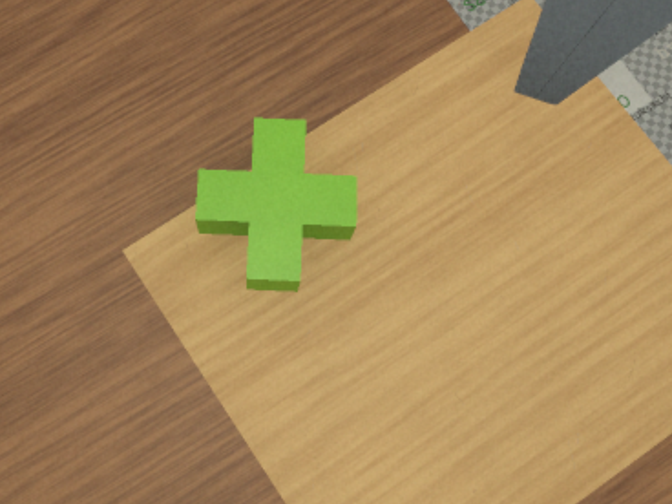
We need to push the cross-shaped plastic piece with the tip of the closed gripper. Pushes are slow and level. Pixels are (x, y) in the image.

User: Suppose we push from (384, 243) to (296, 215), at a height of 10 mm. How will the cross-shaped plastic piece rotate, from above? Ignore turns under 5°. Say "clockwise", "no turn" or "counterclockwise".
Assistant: no turn
